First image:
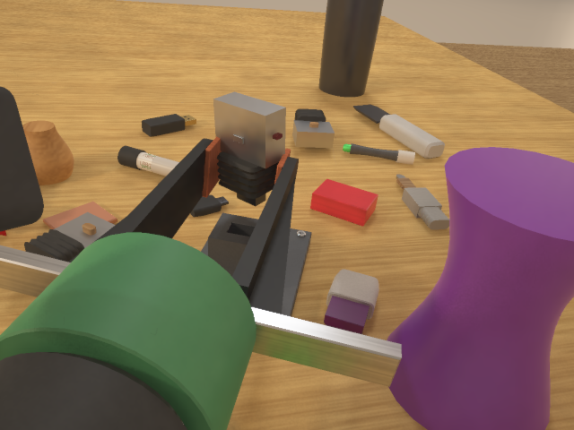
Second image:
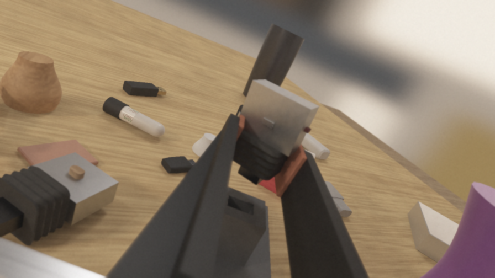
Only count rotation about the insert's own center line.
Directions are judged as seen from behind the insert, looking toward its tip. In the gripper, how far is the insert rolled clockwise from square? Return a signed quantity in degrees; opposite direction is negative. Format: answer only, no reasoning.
28.3
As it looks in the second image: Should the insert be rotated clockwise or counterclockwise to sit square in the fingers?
counterclockwise
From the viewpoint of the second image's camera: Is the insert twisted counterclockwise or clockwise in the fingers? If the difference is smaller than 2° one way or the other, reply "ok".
clockwise
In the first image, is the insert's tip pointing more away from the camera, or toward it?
away
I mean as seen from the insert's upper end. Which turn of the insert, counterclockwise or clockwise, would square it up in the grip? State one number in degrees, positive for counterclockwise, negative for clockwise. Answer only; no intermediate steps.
28.3
